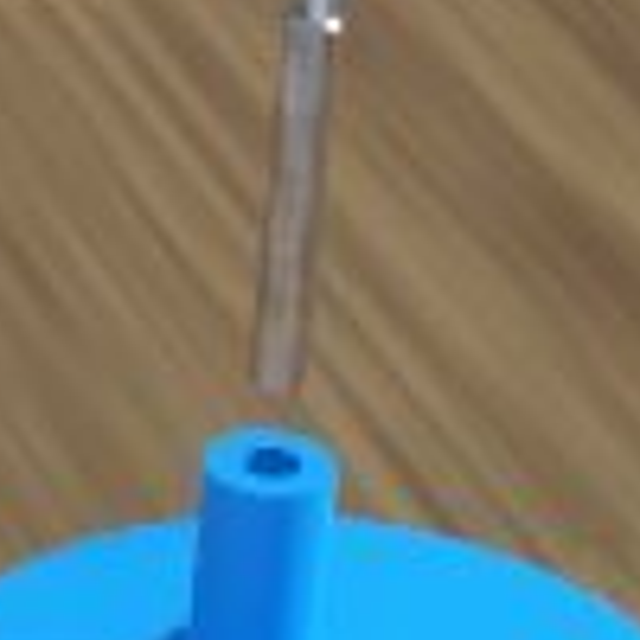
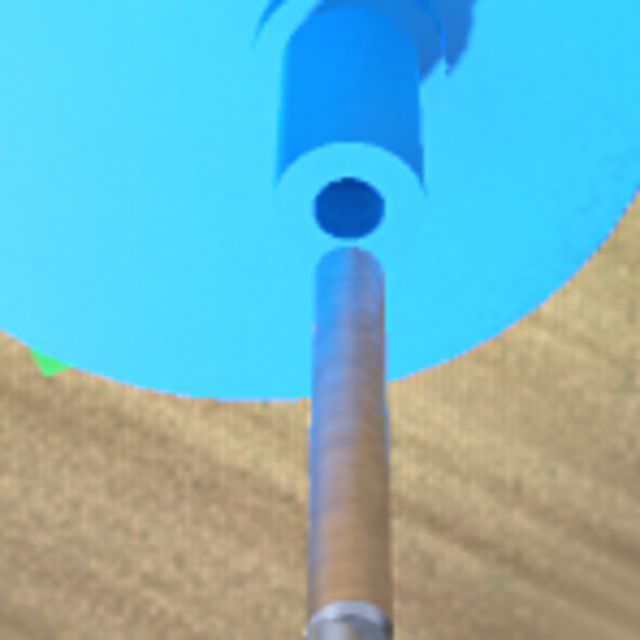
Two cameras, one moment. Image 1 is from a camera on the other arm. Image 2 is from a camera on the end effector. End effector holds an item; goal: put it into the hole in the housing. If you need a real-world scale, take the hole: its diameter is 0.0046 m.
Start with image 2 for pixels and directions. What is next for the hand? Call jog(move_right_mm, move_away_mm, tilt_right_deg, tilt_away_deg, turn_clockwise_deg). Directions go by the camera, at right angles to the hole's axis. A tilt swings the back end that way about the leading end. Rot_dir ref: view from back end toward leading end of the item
jog(0.0, 0.1, 0, 0, 0)
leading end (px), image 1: [277, 383]
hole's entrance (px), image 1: [270, 462]
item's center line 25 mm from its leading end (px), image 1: [308, 62]
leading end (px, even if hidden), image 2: [348, 272]
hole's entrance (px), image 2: [349, 209]
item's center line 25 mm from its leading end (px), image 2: [350, 585]
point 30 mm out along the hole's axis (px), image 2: [348, 562]
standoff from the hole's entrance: 7 mm
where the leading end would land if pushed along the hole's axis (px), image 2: [348, 207]
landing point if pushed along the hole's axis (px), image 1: [269, 463]
